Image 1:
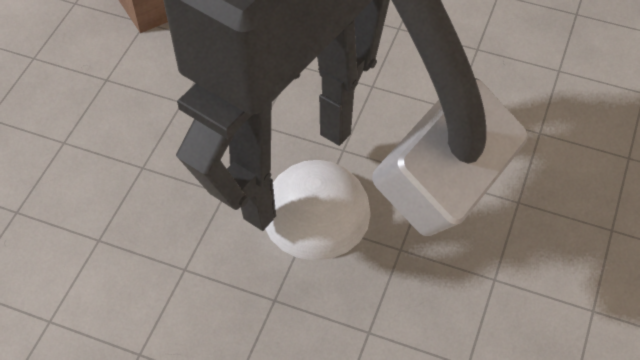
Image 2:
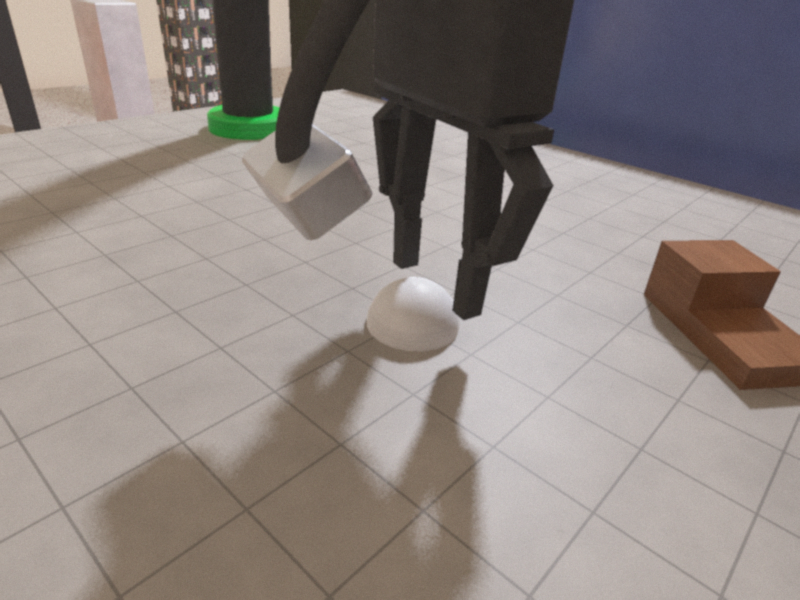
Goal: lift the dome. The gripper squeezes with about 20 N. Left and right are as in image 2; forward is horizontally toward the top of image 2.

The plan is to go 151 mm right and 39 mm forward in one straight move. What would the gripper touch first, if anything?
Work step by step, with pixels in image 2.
Path of the gripper's tip: [434, 286] to [673, 267]
Height above the table: 22 mm to 22 mm
After 126 mm, a finger hits the stepped wooden block at [699, 270].
Answer: The stepped wooden block
